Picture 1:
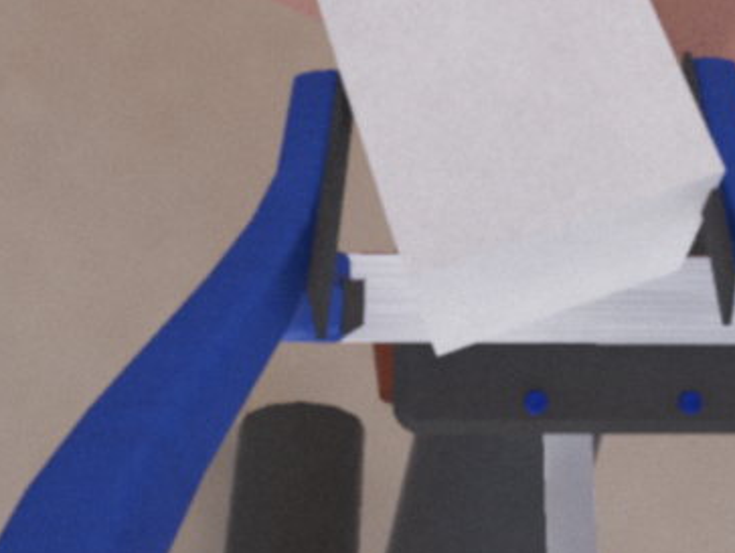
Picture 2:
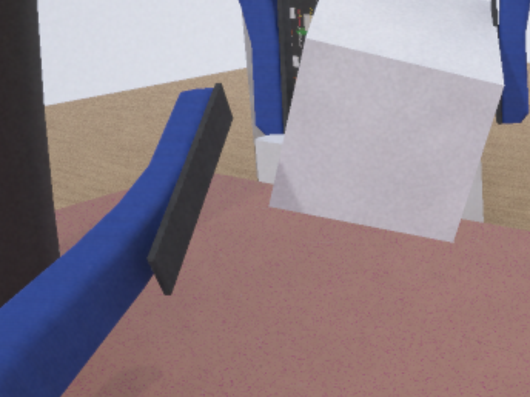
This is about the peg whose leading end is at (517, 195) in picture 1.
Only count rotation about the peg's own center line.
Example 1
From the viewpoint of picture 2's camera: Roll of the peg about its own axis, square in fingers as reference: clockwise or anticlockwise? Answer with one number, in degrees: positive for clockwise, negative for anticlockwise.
17.6

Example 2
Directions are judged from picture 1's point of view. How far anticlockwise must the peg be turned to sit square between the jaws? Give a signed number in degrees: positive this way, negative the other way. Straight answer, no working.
-17.6
